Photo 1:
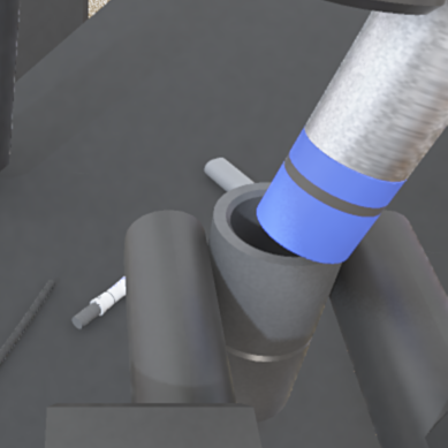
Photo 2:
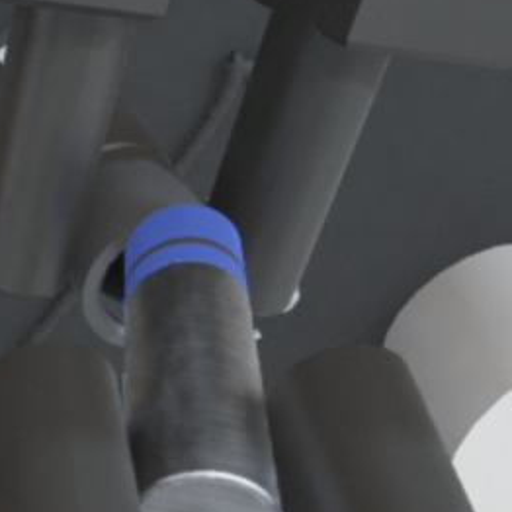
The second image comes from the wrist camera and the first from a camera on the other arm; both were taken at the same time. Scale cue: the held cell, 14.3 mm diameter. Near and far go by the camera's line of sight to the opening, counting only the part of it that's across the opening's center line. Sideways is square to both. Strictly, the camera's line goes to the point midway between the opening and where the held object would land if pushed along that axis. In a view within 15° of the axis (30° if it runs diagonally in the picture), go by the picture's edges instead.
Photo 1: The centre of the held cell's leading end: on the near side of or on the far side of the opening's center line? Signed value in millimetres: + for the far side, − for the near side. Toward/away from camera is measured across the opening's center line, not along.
-6.3
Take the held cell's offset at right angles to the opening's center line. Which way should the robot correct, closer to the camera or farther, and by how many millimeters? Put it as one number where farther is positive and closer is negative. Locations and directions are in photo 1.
+6.3 mm
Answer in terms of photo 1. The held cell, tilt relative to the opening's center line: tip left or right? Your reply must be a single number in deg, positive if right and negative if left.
-14.2
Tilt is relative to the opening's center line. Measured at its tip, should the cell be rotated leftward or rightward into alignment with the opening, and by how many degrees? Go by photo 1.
Rightward, 14.2°
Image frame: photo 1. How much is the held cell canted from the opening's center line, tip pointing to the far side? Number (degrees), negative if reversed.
-9.6
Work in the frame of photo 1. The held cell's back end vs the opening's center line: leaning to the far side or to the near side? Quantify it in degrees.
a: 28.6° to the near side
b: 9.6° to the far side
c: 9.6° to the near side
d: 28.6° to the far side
b
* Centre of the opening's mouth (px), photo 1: [281, 220]
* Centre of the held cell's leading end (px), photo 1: [301, 232]
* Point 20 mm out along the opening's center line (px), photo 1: [313, 103]
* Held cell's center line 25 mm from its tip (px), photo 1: [409, 69]
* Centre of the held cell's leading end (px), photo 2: [181, 253]
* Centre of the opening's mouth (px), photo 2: [158, 285]
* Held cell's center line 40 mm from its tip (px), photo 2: [196, 460]
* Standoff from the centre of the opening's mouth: 3.6 mm
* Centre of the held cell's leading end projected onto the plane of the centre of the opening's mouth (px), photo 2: [172, 239]
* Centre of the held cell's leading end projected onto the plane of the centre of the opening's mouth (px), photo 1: [295, 250]
